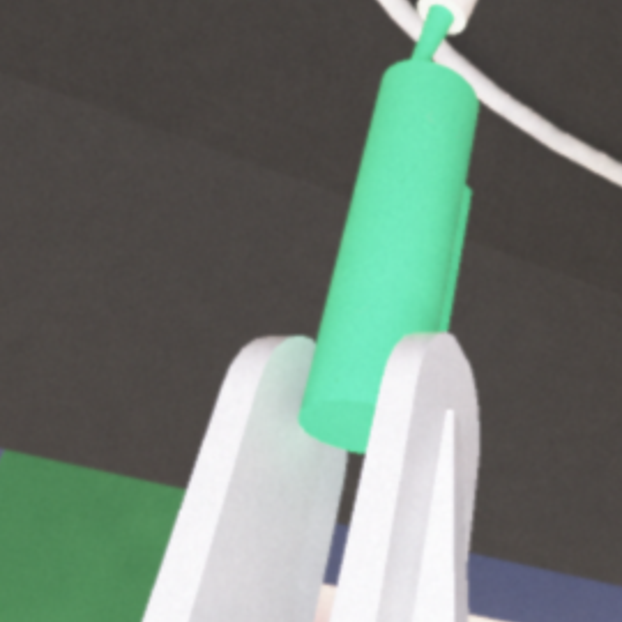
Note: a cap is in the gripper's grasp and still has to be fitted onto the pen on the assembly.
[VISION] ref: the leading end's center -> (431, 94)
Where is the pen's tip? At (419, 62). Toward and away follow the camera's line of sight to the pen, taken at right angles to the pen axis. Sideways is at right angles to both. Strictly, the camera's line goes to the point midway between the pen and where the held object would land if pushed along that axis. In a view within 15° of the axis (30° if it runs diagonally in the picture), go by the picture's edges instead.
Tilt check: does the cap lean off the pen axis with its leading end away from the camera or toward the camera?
Away
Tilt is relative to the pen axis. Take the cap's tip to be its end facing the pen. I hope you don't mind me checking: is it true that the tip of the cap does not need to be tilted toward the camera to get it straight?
No
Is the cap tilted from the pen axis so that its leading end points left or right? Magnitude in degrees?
Left, 8 degrees
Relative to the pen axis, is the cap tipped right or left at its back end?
Right
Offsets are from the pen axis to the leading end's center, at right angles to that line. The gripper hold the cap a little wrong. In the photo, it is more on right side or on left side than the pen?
Right side
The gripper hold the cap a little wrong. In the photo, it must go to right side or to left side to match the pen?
Left side
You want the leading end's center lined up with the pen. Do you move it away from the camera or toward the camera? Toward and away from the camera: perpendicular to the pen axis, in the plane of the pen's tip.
Away
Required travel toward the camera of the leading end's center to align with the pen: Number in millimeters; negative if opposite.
-2
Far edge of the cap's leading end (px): (418, 123)
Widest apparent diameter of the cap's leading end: 100 px
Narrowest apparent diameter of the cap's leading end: 65 px
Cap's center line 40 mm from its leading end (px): (374, 360)
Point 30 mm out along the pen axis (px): (337, 242)
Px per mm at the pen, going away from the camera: 5.0
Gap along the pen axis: 6 mm
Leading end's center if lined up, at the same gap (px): (406, 92)
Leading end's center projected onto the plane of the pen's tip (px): (444, 64)
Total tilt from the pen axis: 9 degrees
